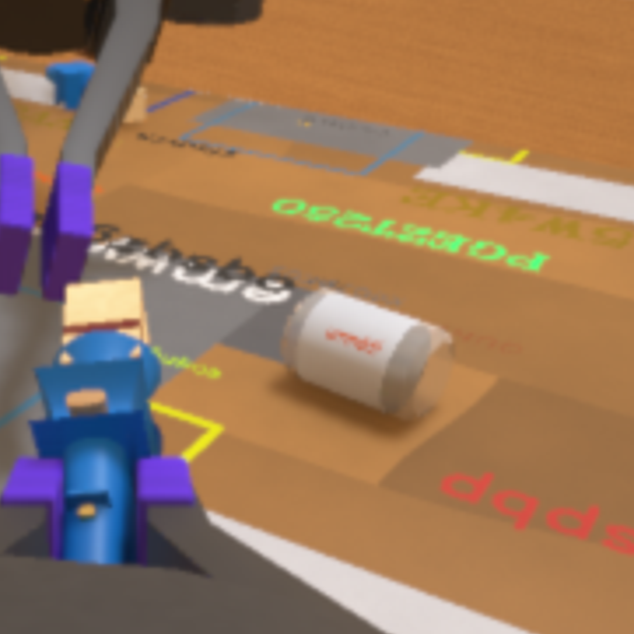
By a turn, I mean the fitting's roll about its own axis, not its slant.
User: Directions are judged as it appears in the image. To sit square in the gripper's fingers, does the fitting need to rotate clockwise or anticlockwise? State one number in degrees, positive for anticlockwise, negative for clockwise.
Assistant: -7
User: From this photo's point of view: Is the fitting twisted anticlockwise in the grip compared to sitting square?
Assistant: yes
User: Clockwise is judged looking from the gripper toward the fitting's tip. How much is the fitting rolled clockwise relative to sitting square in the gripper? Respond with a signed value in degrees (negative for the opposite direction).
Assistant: -7
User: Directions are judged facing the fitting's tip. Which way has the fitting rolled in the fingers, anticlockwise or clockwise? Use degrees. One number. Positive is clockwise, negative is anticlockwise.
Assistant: 7
